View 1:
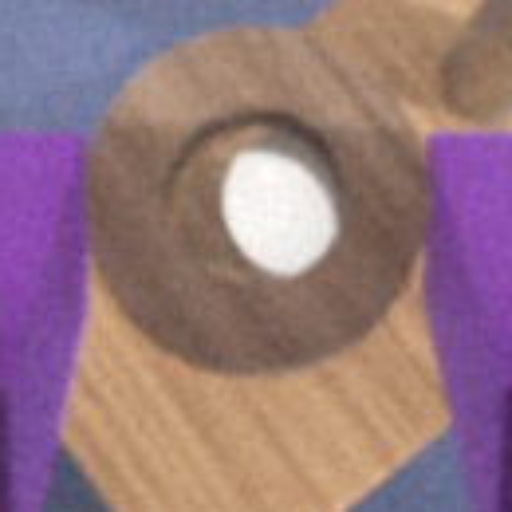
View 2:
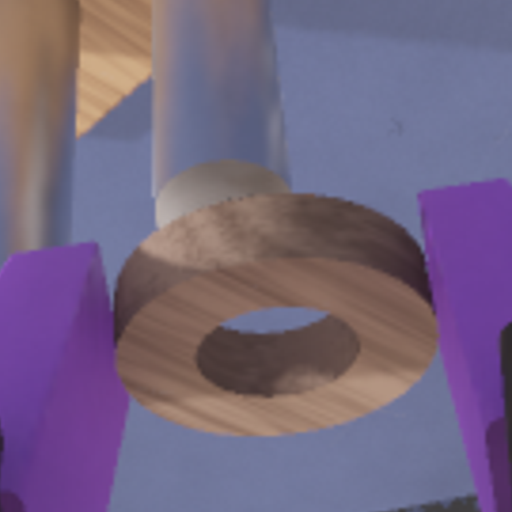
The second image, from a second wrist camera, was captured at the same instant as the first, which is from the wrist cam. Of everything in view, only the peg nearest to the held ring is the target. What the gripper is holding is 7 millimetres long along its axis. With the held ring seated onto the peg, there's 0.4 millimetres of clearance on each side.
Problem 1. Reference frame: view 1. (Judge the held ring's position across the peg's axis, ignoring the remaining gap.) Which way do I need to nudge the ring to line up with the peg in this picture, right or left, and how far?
Right, 3.7 mm
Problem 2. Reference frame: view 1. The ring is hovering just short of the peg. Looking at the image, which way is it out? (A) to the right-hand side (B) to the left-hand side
B
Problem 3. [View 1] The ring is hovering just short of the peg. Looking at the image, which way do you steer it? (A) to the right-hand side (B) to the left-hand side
A
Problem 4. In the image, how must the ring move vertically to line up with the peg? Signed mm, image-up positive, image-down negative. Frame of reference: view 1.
+1.5 mm
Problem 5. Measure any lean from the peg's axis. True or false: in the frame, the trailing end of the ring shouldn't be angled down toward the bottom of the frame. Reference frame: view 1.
False
